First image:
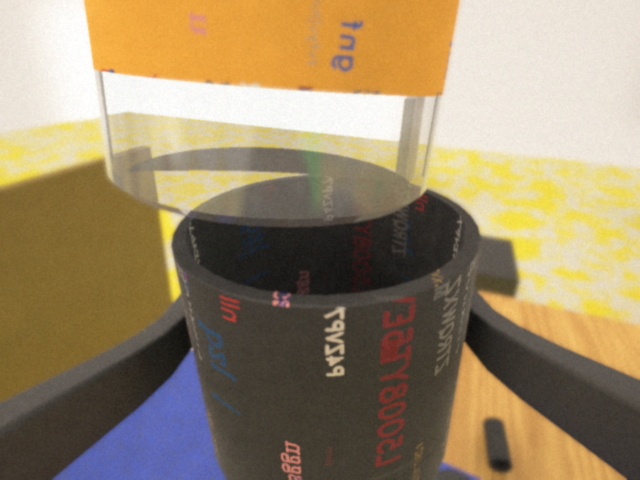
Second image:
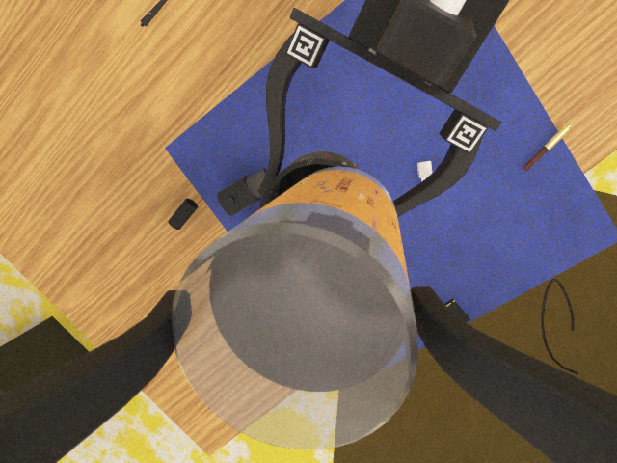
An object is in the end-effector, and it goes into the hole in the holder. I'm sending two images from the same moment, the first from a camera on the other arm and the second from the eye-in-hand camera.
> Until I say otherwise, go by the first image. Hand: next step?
Swing the object's rear end 6° left and 3° to the near side, pivoting on its leading end. Move the object 11.0 mm right and 6.6 mm to the far side. Then push it straight in.
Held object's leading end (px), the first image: (274, 174)
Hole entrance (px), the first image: (325, 217)
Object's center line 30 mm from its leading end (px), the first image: (279, 16)
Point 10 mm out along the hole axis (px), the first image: (324, 178)
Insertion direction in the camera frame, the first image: [0.02, 0.90, 0.43]
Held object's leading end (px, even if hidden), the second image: (339, 222)
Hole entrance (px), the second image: (318, 219)
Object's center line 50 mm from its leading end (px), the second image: (328, 250)
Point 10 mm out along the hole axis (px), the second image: (317, 223)
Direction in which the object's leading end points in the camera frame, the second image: [0.17, -0.24, 0.95]
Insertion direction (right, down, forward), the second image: [0.06, -0.24, 0.97]
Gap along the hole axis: 13.6 mm
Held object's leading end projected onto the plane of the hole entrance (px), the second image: (339, 217)
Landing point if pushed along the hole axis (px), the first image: (279, 231)
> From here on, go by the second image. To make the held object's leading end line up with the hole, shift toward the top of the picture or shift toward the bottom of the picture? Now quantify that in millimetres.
Down, 1.7 mm
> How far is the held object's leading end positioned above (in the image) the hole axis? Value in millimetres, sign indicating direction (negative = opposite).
1.7
